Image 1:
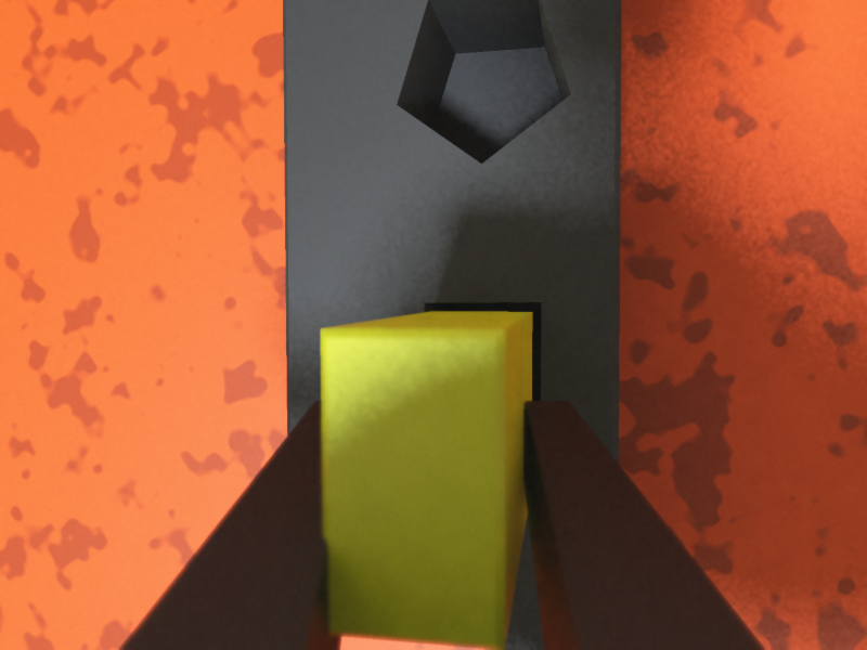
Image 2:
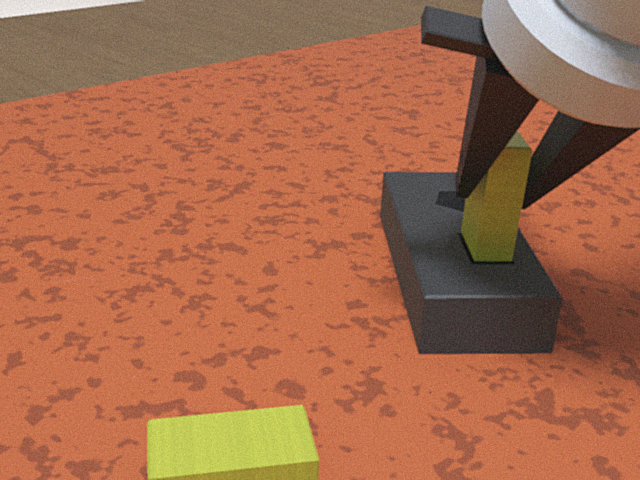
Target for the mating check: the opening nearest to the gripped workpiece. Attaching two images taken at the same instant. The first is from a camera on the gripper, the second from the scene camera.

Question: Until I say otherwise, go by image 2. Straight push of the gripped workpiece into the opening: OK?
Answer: Yes. It's lined up and straight, so push it straight in.
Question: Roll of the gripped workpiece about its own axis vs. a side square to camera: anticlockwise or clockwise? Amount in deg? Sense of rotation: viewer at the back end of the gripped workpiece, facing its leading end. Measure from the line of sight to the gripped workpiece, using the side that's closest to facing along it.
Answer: 17° anticlockwise
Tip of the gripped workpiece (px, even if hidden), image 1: (481, 397)
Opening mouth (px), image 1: (481, 396)
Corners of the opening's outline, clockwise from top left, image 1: (424, 302), (541, 302), (540, 492), (425, 486)
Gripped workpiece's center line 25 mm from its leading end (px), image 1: (456, 429)
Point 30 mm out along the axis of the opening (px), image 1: (444, 431)
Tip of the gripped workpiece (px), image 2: (485, 246)
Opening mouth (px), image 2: (485, 248)
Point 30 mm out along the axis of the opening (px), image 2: (493, 182)
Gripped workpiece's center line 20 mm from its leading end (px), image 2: (492, 204)
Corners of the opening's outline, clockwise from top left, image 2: (457, 232), (497, 232), (515, 264), (471, 264)
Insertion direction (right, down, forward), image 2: [-0.03, 0.89, 0.45]
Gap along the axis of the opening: 0.5 mm
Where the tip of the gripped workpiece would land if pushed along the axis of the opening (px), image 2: (485, 248)
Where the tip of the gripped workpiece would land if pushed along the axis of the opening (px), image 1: (481, 397)
